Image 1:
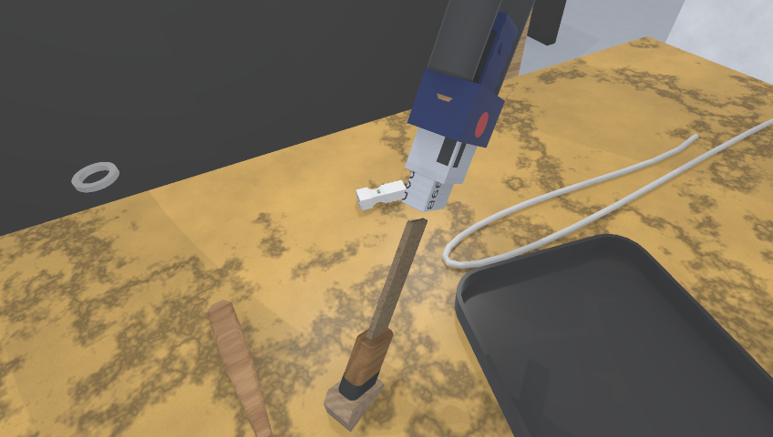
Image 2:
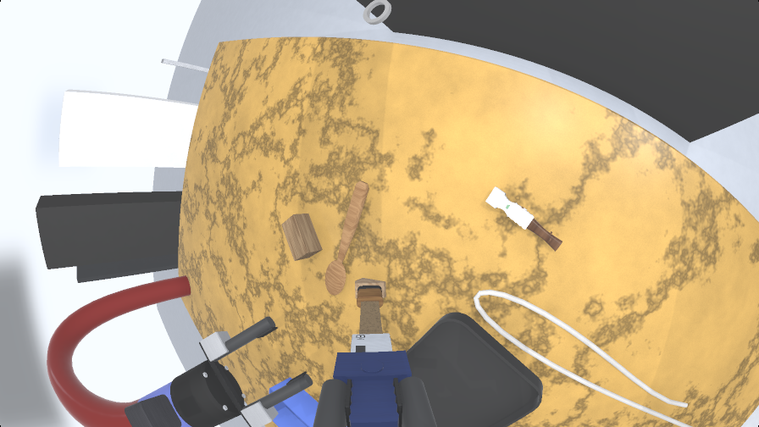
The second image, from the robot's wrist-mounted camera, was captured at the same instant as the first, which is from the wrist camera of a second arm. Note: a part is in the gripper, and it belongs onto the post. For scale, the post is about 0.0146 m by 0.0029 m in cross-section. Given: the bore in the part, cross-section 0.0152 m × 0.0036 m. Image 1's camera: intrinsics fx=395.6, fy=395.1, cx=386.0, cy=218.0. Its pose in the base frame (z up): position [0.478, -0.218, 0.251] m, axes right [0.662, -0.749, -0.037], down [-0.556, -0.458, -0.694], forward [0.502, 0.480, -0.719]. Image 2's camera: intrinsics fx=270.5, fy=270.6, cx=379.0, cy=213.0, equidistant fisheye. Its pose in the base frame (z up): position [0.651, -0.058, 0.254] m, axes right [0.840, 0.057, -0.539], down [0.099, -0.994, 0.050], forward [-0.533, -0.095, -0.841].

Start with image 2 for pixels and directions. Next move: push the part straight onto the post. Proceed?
Yes. It's lined up and straight, so push it straight on.

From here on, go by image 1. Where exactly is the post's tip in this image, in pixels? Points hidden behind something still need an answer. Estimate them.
(418, 220)

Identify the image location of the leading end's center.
(423, 205)

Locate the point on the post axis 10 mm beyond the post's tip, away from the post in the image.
(426, 198)

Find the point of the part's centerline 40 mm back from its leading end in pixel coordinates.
(458, 111)

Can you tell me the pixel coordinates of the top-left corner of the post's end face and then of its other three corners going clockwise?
(407, 220), (422, 217), (427, 219), (413, 223)

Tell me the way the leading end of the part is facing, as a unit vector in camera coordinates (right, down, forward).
[-0.31, 0.91, 0.28]

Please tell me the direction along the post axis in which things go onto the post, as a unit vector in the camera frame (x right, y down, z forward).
[-0.31, 0.91, 0.28]

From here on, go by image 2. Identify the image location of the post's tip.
(370, 336)

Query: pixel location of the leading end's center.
(371, 341)

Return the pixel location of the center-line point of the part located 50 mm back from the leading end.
(373, 394)

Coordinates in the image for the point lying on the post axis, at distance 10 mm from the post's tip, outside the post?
(371, 344)

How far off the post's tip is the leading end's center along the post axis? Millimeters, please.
6.8 mm

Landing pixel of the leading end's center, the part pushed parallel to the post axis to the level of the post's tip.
(370, 336)

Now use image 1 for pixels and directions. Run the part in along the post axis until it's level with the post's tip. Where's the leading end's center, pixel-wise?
(418, 220)
